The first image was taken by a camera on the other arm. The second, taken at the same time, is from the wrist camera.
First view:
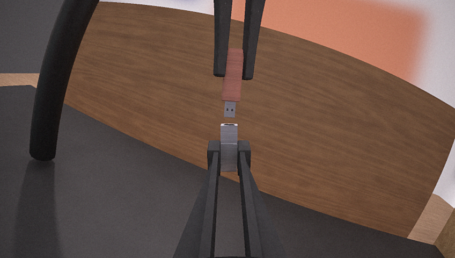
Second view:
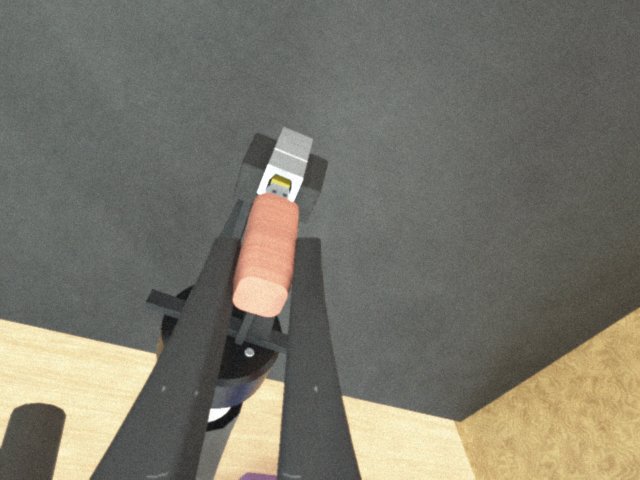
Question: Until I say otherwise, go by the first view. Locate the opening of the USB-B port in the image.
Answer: (229, 124)
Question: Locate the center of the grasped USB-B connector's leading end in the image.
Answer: (229, 117)
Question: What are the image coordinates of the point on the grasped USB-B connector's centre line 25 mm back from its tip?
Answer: (231, 84)
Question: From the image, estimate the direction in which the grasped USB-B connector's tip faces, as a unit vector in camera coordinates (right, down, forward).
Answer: [-0.08, 0.99, 0.14]
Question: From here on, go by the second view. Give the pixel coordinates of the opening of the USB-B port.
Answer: (279, 185)
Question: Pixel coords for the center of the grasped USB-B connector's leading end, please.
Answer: (277, 194)
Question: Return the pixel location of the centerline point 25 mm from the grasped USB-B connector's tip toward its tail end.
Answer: (270, 236)
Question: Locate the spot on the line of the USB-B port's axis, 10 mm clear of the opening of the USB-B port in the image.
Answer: (275, 199)
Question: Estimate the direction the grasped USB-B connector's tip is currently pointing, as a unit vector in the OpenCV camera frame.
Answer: [0.01, -0.56, 0.83]
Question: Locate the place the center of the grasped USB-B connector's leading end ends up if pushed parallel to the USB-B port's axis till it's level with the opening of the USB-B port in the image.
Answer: (279, 185)
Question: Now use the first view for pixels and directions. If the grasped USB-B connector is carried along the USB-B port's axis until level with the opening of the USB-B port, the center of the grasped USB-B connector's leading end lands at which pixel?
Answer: (229, 124)
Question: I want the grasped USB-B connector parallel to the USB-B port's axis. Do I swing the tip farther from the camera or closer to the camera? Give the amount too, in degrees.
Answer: 1° farther
